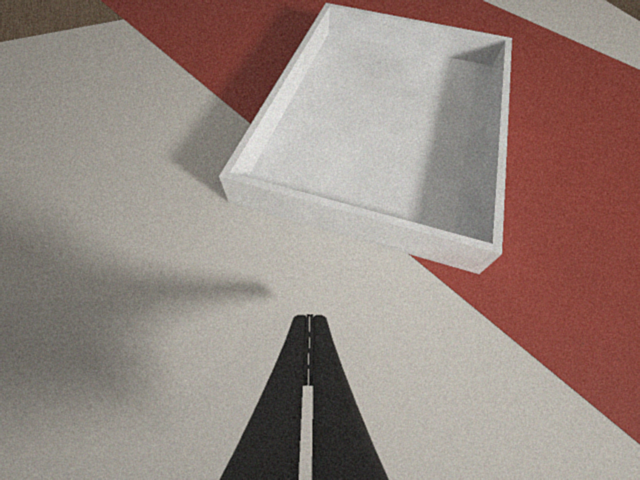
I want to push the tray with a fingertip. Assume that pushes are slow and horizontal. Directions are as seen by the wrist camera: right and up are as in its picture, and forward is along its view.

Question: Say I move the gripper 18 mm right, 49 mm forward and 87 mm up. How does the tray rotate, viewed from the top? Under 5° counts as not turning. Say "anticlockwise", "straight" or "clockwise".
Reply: clockwise

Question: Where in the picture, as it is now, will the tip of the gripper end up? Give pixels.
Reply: (345, 142)

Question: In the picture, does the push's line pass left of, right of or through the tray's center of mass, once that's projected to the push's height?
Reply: Left of it
